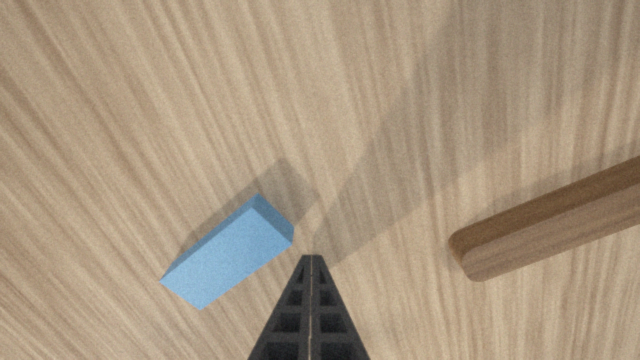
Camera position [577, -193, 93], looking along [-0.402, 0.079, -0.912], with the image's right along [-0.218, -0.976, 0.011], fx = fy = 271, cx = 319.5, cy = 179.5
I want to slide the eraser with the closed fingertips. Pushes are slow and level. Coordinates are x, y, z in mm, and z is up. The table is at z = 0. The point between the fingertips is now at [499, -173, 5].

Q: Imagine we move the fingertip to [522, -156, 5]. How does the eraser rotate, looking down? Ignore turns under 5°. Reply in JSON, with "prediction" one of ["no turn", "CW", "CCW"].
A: {"prediction": "CCW"}
